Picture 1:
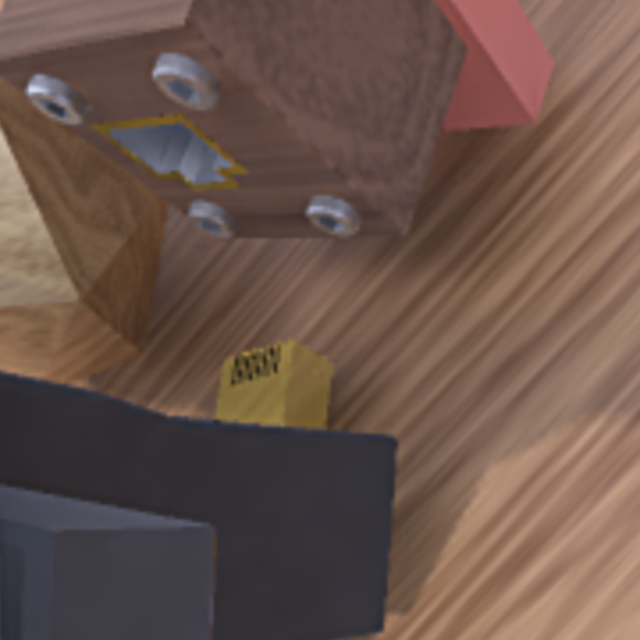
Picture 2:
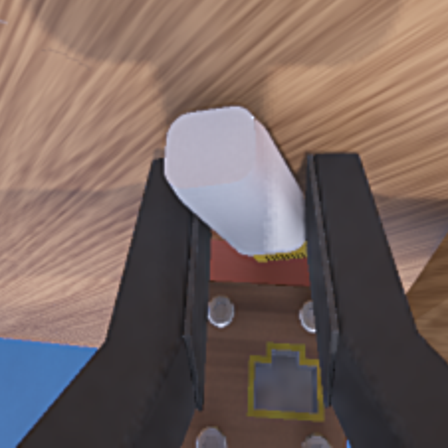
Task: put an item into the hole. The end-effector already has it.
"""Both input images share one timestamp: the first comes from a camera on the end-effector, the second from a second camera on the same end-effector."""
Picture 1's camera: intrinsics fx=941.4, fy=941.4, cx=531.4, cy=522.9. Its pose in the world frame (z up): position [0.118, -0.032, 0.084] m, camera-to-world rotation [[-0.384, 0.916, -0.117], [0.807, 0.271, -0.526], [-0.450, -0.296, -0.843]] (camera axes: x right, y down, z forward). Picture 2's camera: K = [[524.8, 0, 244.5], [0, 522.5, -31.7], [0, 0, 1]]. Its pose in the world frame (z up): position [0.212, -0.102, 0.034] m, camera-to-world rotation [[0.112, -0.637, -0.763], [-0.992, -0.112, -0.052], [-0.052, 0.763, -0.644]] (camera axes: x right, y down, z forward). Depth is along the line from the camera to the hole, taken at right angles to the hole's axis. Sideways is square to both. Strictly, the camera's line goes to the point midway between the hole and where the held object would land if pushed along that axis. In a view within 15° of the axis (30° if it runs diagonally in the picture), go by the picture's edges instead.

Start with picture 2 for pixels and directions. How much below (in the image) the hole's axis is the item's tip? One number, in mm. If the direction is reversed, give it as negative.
-22.5
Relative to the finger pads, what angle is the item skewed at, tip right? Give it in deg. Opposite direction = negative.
14
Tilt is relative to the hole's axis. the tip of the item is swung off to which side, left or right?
right
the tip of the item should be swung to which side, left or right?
left
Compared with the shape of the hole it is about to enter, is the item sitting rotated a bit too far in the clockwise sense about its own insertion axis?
No
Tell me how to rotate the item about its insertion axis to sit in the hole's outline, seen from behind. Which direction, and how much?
Clockwise, 4 degrees
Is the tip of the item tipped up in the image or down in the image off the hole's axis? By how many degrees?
1 degree down
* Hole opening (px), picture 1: (169, 148)
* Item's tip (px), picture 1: (278, 360)
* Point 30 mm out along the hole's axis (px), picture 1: (65, 416)
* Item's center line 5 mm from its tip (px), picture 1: (273, 397)
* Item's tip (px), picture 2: (286, 241)
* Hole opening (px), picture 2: (285, 387)
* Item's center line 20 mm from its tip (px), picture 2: (262, 210)
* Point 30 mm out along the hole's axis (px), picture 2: (292, 380)
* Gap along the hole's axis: 13.0 mm
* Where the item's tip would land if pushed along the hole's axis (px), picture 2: (284, 255)
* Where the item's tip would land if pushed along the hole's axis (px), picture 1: (312, 263)
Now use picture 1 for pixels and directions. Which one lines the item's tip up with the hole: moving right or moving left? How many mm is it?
18.2 mm left
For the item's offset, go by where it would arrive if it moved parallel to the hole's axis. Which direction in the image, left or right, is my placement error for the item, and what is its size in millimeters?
Right, 18.2 mm
